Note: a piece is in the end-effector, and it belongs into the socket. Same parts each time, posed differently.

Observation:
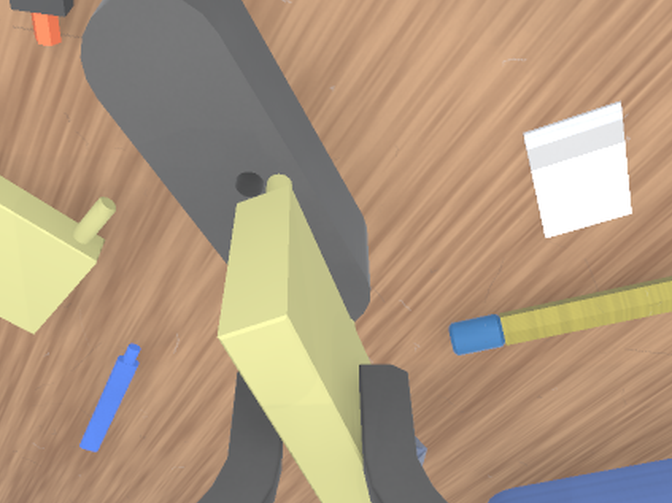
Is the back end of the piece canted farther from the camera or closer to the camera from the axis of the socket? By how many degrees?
closer, 6 deg
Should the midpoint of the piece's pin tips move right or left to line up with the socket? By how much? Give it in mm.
left, 4.6 mm
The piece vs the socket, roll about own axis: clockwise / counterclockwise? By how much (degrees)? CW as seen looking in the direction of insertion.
clockwise, 6 deg
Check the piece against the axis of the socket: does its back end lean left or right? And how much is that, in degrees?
right, 2 deg
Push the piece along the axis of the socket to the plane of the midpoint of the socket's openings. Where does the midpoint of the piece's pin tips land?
(315, 231)
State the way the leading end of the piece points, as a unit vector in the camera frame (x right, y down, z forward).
[-0.03, -0.63, 0.78]

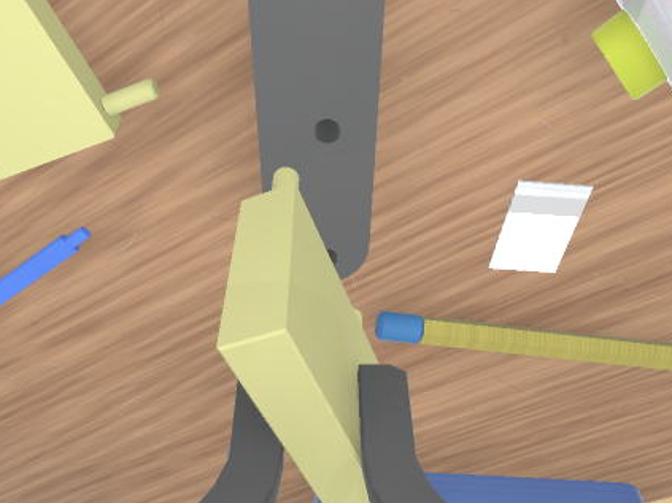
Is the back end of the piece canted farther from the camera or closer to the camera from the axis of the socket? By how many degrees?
closer, 3 deg
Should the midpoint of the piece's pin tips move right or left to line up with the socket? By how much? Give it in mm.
right, 1.3 mm
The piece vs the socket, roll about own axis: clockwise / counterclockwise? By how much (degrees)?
counterclockwise, 21 deg
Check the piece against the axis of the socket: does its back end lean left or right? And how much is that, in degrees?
0 deg
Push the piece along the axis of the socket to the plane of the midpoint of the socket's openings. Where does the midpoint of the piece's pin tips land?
(321, 171)
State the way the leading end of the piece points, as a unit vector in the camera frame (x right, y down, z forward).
[0.00, -0.68, 0.74]

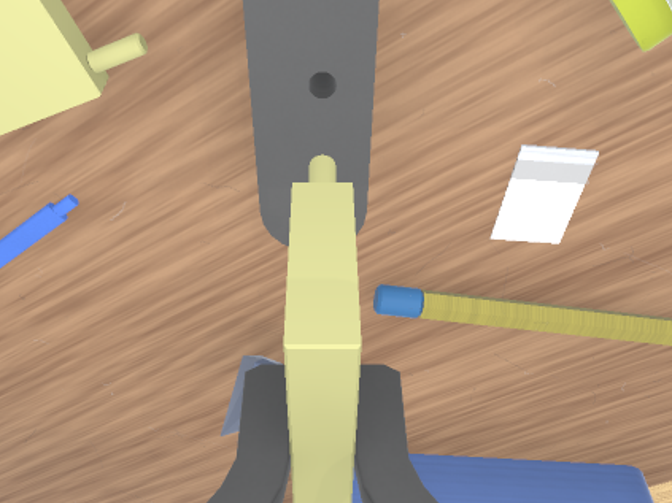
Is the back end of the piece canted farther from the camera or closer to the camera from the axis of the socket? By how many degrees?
0 deg
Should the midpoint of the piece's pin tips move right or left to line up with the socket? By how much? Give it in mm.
0.0 mm
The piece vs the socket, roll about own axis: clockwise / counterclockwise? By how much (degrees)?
0 deg
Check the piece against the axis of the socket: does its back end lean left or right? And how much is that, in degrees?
0 deg
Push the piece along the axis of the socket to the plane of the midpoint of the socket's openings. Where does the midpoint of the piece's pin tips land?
(322, 160)
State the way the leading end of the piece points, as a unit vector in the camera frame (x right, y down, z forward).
[0.00, -0.72, 0.69]

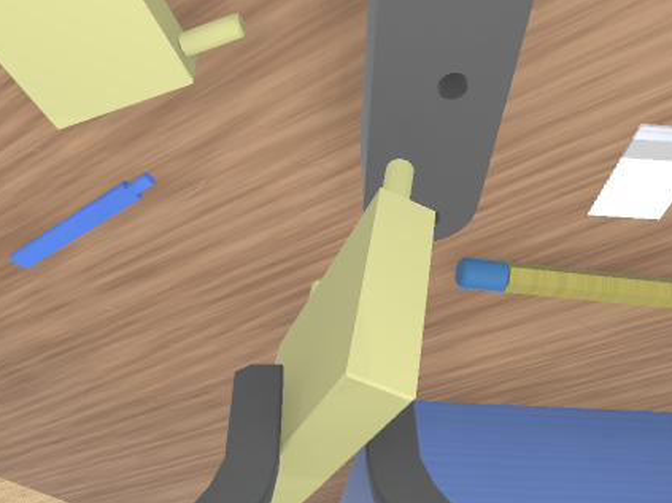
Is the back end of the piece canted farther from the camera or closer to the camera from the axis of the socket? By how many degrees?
closer, 6 deg
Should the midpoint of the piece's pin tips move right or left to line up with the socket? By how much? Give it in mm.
right, 17.4 mm
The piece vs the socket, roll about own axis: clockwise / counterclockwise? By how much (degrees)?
clockwise, 22 deg
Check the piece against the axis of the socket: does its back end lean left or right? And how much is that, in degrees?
left, 9 deg
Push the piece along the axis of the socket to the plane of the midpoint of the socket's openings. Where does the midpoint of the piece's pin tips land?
(354, 160)
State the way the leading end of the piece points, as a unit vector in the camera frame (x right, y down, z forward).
[0.17, -0.78, 0.61]

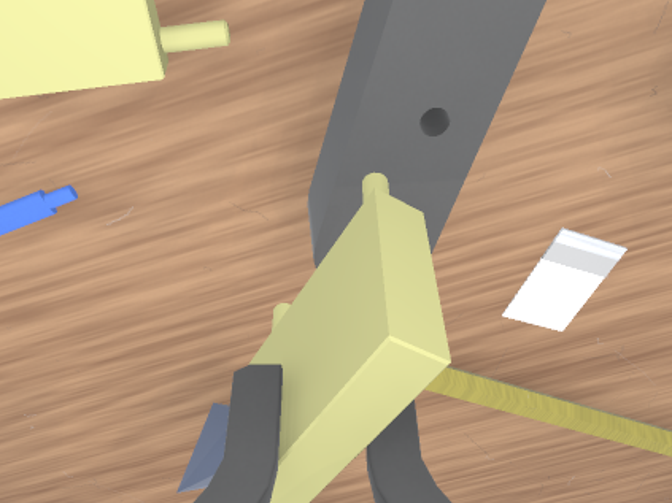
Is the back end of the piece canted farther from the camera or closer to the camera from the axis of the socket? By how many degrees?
farther, 1 deg
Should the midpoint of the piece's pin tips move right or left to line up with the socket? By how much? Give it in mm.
right, 17.4 mm
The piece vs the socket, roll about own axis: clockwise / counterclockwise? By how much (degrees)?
clockwise, 14 deg
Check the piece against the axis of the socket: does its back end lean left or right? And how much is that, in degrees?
left, 5 deg
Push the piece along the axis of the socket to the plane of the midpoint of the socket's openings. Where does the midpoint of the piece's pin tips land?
(322, 221)
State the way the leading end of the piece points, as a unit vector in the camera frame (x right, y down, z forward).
[0.00, -0.68, 0.73]

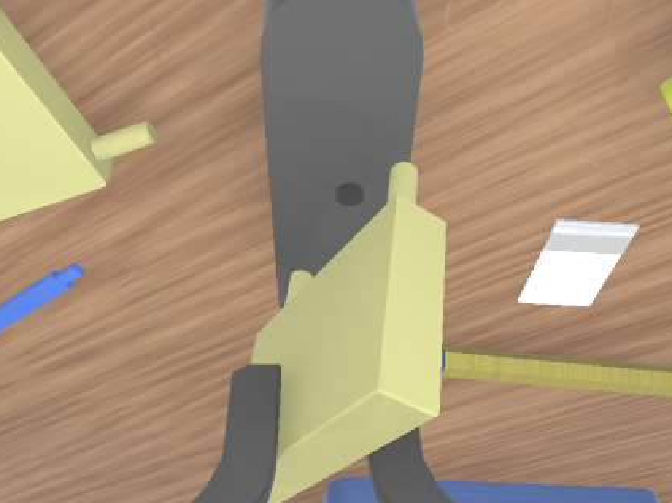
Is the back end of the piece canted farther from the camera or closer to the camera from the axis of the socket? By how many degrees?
farther, 1 deg
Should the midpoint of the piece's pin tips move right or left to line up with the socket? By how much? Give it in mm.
left, 0.5 mm
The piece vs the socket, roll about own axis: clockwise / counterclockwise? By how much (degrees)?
clockwise, 31 deg
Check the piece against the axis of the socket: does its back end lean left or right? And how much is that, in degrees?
left, 8 deg
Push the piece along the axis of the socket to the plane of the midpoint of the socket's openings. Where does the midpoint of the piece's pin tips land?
(347, 212)
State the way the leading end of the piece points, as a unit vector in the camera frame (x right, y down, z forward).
[0.13, -0.80, 0.58]

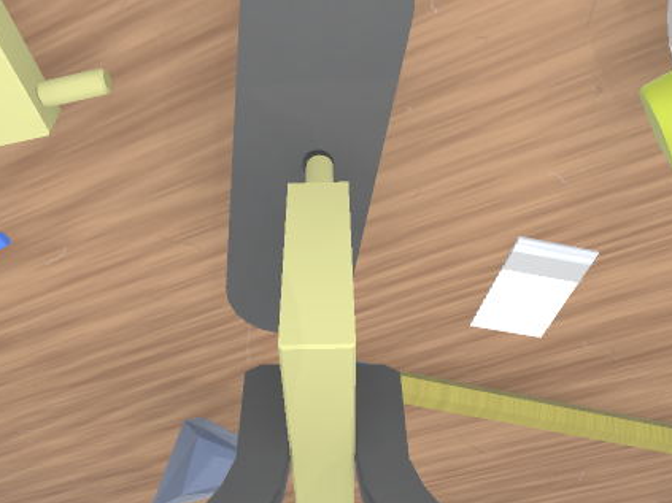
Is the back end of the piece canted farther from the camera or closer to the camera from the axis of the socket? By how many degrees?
0 deg
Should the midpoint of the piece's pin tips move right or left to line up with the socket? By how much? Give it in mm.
left, 3.2 mm
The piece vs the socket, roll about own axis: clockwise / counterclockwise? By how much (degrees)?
counterclockwise, 10 deg
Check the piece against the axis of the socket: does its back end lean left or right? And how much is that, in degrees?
0 deg
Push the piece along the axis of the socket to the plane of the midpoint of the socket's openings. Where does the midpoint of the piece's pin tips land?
(322, 242)
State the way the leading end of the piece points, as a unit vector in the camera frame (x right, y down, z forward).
[0.00, -0.72, 0.69]

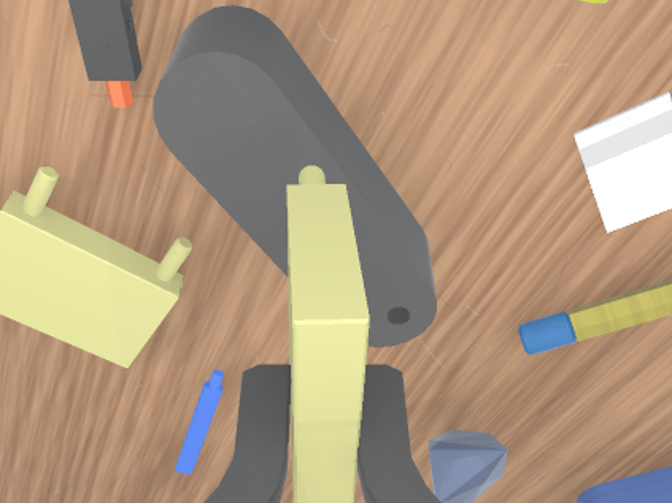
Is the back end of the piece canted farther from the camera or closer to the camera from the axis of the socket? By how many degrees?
closer, 4 deg
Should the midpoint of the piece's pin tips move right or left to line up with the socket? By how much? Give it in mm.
right, 10.3 mm
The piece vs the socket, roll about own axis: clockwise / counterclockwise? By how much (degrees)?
clockwise, 36 deg
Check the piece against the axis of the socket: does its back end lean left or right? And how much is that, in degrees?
right, 5 deg
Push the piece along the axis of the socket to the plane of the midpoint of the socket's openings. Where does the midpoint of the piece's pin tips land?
(313, 218)
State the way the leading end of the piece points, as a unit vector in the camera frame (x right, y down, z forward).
[-0.06, -0.65, 0.76]
